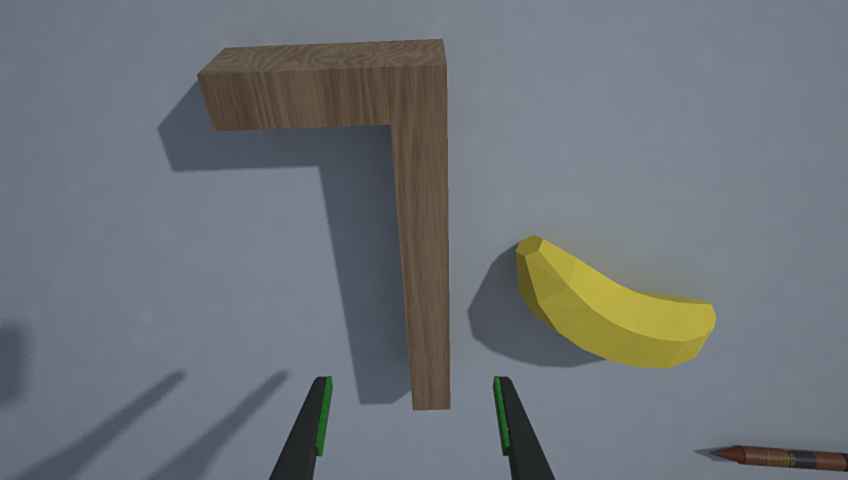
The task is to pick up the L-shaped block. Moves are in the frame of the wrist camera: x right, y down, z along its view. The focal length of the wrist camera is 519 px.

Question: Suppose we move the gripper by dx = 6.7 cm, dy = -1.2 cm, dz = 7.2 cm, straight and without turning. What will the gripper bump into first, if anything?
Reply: The banana
